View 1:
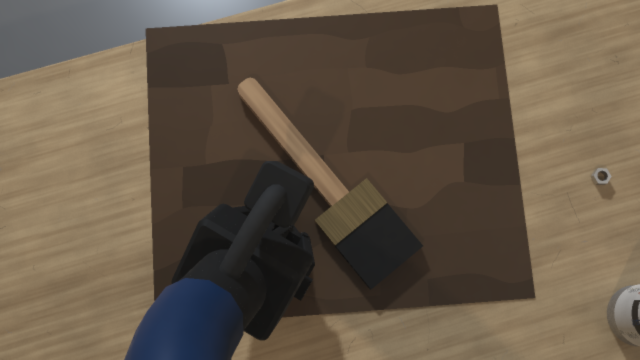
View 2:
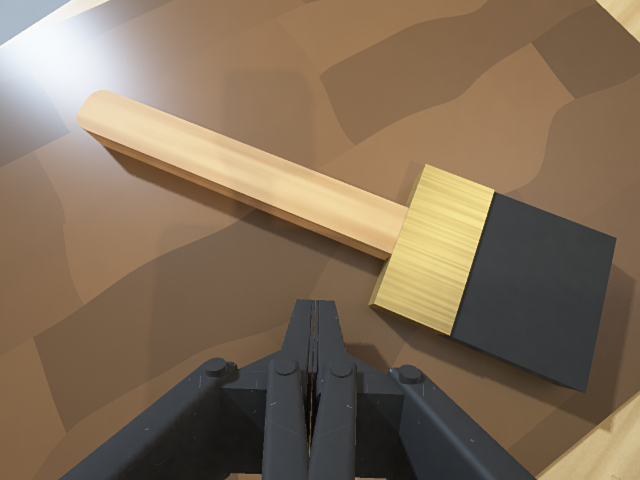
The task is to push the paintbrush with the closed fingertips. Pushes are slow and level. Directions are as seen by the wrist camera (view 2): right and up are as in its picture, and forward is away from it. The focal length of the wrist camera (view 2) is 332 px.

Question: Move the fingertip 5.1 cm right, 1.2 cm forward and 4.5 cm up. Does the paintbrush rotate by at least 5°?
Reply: Yes

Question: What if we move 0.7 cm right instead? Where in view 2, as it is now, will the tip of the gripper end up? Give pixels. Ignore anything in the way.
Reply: (333, 331)

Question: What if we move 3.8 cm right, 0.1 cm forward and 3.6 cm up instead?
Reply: (424, 226)

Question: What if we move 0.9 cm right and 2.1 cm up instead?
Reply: (341, 271)
